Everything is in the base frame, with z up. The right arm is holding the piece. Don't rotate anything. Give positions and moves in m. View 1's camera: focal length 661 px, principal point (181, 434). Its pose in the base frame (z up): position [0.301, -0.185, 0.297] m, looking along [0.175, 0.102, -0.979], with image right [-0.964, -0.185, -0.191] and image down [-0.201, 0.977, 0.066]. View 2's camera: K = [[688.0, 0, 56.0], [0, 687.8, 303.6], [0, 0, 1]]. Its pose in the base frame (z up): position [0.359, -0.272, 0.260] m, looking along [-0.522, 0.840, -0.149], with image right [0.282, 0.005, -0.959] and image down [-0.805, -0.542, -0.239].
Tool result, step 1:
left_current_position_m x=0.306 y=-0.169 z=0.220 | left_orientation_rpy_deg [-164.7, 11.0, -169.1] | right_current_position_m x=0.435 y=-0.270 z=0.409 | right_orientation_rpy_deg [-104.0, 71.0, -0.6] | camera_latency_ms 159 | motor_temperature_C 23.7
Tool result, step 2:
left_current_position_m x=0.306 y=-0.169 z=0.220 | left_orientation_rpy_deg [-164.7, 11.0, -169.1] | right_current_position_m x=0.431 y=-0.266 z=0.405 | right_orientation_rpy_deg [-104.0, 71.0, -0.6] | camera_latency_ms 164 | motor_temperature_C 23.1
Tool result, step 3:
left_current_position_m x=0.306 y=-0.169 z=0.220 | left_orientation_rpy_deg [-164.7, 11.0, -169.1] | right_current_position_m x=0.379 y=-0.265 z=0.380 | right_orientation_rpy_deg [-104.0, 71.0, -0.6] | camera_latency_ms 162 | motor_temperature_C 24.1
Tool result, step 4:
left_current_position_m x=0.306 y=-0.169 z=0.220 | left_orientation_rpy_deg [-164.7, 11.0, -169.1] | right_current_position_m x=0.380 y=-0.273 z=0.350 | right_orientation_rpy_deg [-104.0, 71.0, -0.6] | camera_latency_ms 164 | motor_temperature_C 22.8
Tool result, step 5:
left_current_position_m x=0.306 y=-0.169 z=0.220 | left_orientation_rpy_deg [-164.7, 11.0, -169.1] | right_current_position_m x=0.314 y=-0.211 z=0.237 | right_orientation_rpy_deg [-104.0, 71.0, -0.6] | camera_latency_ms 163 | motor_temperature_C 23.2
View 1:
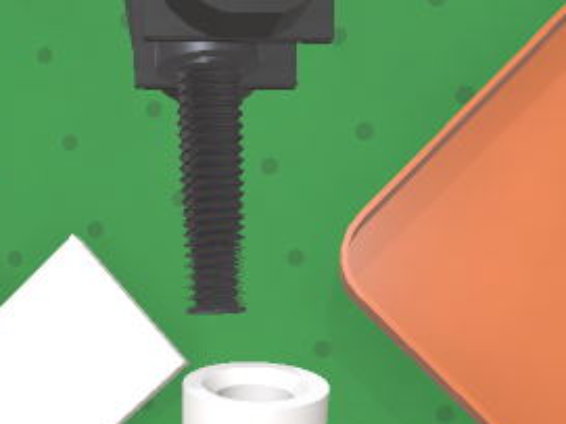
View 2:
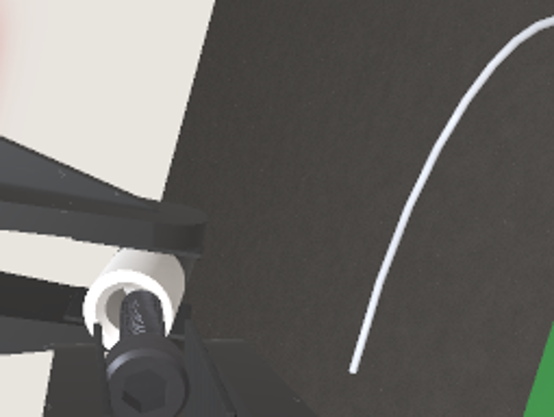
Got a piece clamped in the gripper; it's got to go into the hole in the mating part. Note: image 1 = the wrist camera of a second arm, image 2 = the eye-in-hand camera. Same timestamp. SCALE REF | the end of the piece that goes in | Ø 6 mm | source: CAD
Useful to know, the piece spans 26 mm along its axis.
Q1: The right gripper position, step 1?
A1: x=0.435 y=-0.270 z=0.409
